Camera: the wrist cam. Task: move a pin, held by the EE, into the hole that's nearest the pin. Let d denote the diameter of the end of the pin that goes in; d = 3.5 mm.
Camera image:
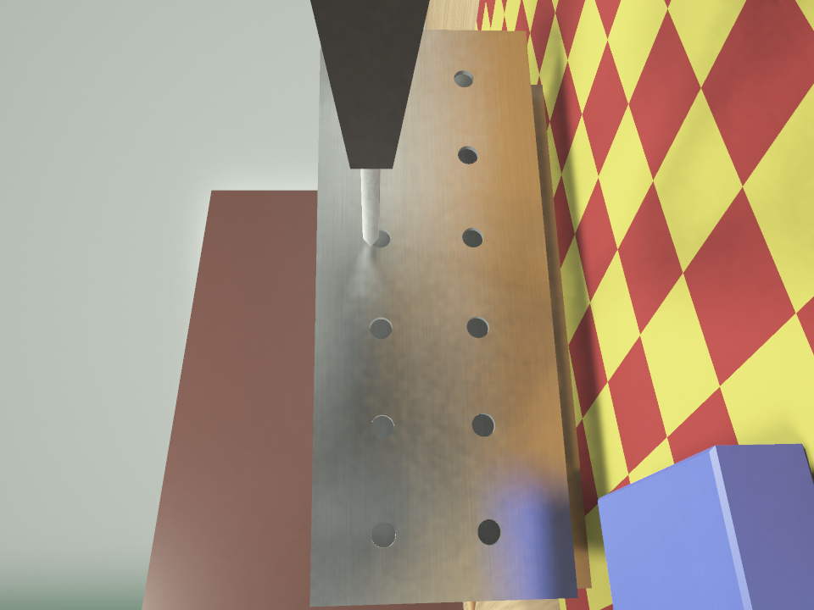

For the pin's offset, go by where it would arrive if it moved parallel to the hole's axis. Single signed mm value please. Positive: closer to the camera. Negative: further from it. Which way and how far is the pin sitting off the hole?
2

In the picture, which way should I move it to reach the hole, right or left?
right

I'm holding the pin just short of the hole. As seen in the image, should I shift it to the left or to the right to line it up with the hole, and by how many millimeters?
To the right, 2 mm
